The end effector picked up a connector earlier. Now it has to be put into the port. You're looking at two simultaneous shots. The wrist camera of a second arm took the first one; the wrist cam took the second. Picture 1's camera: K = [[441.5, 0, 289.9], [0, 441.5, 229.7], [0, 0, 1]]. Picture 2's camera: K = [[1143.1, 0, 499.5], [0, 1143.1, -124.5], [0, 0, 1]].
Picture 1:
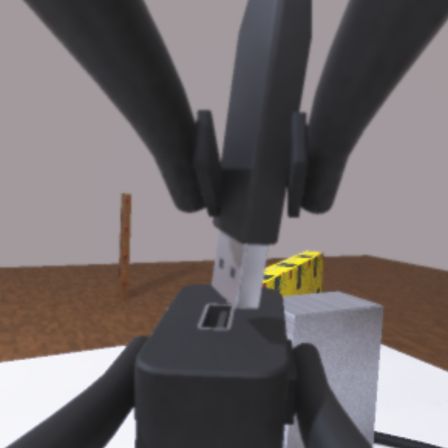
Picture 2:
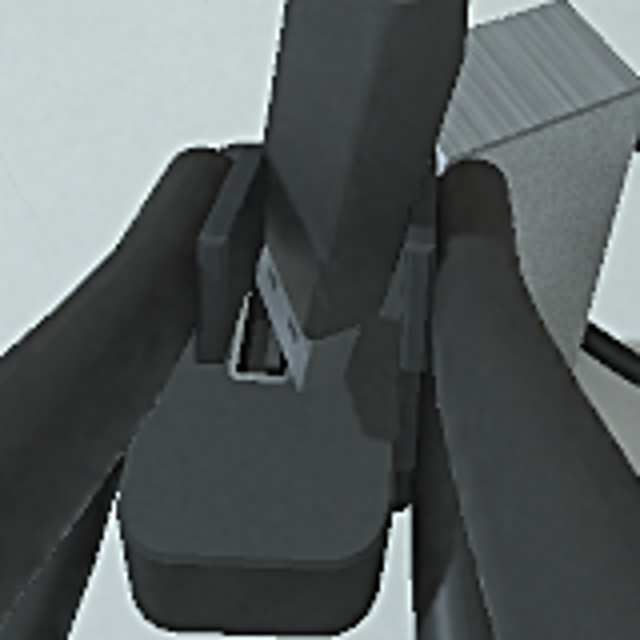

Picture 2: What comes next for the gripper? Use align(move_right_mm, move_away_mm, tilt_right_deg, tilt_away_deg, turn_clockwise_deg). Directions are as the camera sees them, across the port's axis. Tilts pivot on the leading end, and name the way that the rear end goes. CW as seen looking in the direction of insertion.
align(-2.8, 4.3, -5, 2, 28)

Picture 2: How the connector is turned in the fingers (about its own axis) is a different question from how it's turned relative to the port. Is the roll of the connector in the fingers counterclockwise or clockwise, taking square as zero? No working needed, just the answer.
counterclockwise
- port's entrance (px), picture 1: [217, 316]
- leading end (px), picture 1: [233, 297]
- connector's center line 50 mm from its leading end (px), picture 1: [277, 11]
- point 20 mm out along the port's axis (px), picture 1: [221, 215]
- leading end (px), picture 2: [299, 326]
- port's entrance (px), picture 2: [270, 314]
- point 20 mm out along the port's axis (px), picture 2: [271, 195]
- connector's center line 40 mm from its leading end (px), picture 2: [364, 53]
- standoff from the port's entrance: 5 mm
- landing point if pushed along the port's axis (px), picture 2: [298, 355]
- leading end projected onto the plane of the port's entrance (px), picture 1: [232, 324]
